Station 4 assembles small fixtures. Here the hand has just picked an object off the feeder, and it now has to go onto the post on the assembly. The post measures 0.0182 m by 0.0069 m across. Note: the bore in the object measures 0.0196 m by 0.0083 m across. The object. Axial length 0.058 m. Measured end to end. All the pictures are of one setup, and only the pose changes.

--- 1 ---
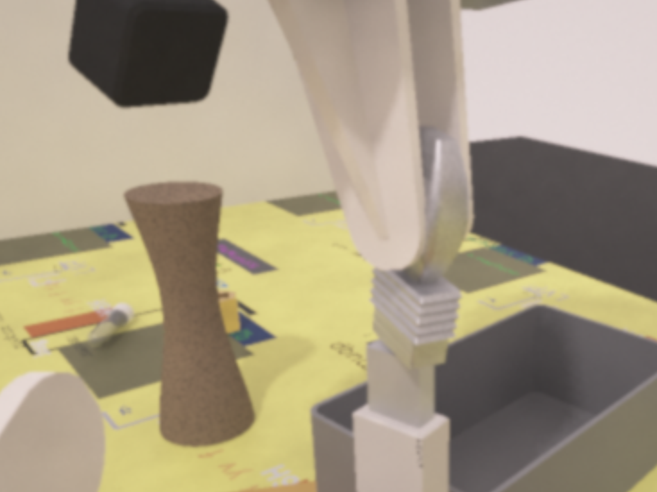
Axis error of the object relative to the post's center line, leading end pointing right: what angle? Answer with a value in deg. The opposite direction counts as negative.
-7

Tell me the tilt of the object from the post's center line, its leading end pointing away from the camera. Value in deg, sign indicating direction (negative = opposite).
5

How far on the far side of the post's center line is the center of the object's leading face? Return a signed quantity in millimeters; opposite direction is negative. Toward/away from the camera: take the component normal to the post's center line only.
-1.6

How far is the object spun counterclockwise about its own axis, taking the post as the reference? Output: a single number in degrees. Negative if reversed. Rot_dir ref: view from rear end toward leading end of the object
-23
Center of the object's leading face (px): [407, 346]

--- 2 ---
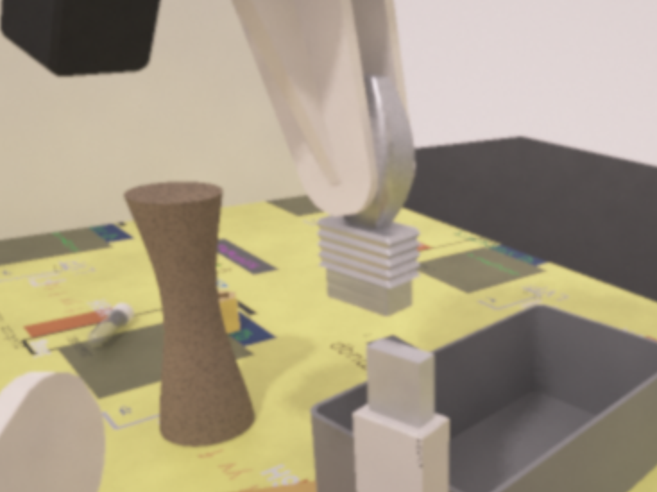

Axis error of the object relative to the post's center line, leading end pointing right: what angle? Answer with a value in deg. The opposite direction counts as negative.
-1

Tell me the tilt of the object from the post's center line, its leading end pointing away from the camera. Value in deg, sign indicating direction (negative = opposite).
1

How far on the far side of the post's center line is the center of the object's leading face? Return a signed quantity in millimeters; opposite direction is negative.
5.2

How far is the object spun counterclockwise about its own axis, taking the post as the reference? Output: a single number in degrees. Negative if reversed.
-3
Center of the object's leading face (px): [369, 301]

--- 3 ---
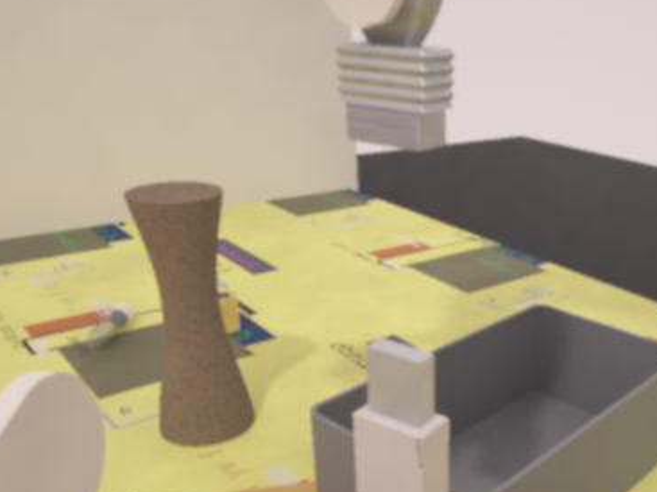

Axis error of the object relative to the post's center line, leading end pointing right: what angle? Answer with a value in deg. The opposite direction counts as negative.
0

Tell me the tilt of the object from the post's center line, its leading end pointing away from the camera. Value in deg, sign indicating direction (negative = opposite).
0

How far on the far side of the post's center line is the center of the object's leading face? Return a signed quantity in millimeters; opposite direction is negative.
0.0

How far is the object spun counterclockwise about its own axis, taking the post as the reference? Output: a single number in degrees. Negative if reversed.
0
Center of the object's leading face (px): [396, 142]

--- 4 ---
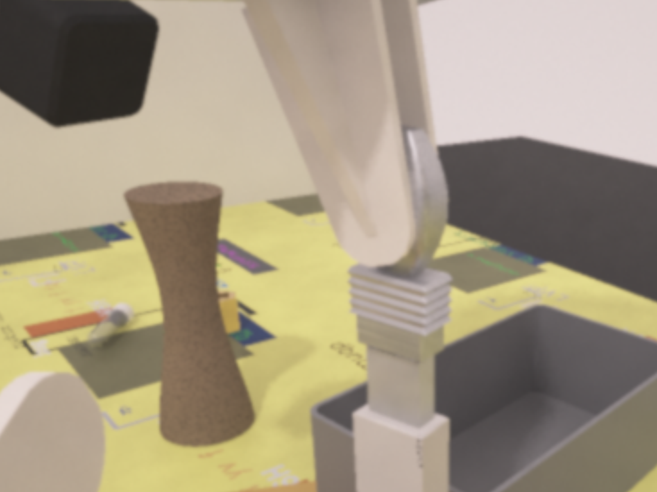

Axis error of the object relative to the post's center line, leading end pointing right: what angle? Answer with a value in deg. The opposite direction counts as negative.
0

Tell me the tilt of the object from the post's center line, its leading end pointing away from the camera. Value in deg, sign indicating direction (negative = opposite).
0

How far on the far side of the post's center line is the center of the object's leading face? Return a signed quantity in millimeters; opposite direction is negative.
0.0

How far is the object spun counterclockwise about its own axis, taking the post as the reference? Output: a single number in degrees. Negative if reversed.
0
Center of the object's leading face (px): [400, 345]

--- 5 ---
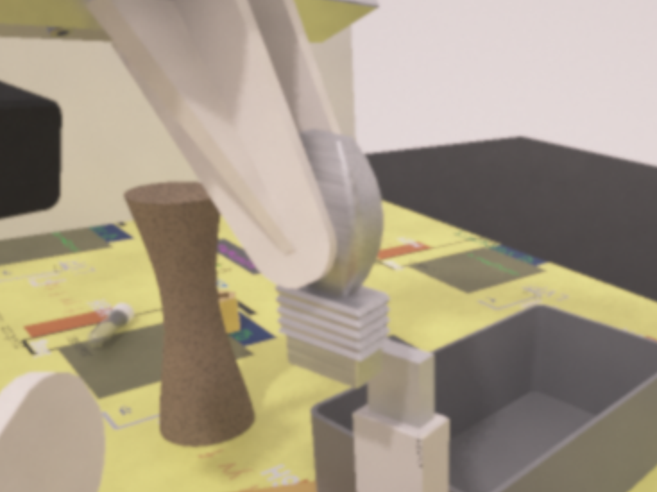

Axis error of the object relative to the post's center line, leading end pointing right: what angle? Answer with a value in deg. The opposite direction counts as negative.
-1

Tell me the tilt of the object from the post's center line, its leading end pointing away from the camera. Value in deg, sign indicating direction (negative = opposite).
3

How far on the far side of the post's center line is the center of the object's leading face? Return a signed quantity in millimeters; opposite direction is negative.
-12.6

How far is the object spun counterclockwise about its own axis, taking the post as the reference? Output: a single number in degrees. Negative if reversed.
3
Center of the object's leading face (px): [335, 367]
